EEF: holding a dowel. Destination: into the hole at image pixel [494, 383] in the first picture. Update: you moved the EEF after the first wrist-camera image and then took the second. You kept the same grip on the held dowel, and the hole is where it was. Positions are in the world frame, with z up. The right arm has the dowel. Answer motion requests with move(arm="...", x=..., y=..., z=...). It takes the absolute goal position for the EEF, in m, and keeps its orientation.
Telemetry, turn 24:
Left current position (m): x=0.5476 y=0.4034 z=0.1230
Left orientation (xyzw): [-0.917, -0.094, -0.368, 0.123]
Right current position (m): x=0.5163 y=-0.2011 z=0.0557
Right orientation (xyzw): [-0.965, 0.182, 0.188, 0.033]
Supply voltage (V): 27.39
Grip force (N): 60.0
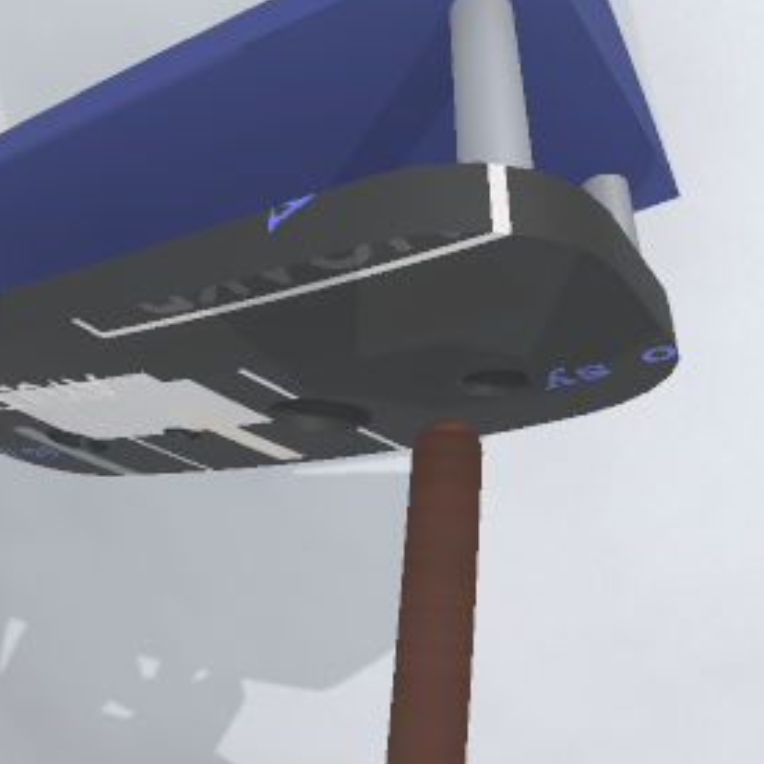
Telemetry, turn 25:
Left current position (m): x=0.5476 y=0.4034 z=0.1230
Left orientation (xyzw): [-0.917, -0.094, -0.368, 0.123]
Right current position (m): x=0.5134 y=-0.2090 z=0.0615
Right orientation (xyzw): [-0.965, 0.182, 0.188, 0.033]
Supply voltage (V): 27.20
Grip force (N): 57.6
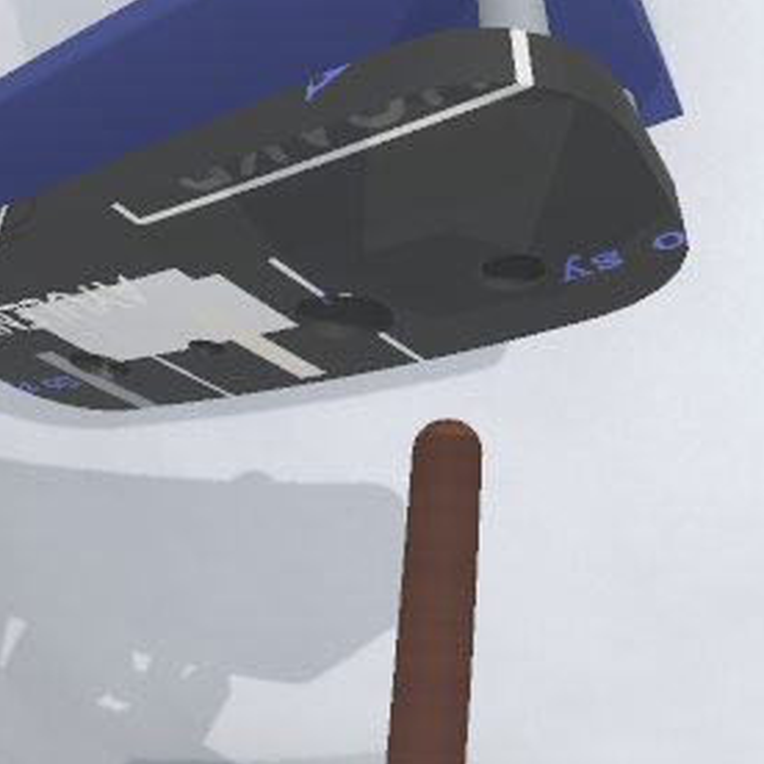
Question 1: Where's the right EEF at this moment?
x=0.5134 y=-0.2090 z=0.0615
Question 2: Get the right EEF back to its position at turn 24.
move(arm="right", x=0.5163, y=-0.2011, z=0.0557)
